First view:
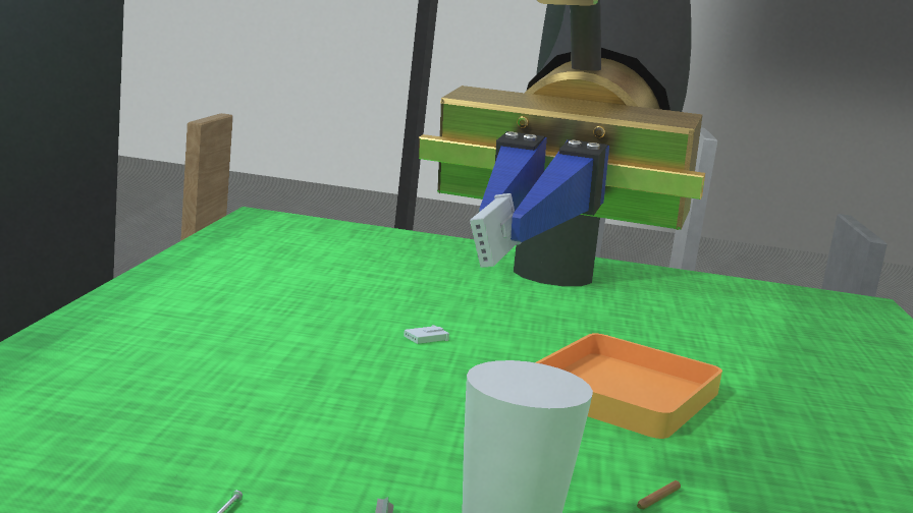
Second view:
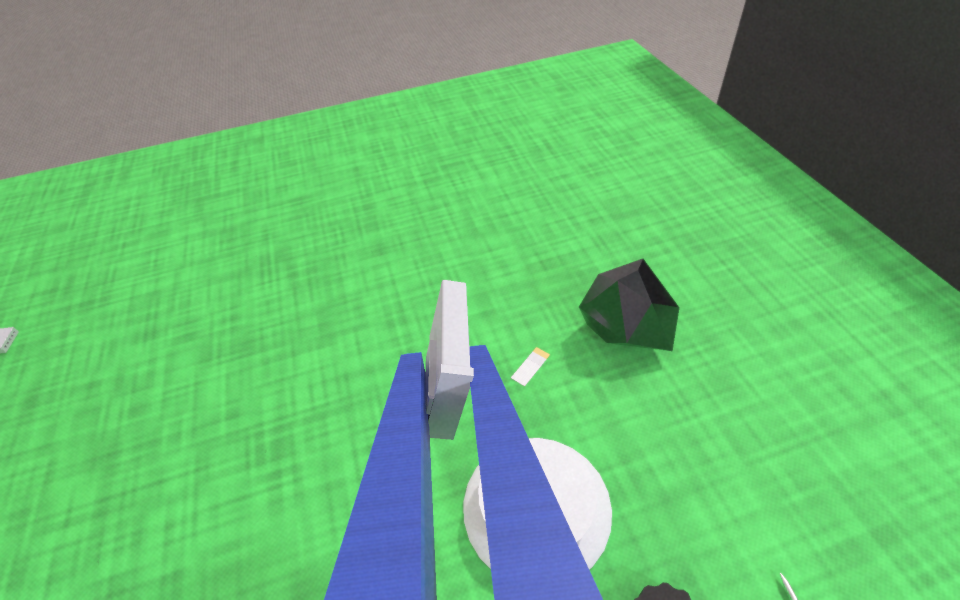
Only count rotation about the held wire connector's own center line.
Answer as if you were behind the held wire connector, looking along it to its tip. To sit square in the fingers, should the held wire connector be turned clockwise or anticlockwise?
Anticlockwise
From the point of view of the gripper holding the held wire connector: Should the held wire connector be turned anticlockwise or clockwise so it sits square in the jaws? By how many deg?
Anticlockwise, 16.4°
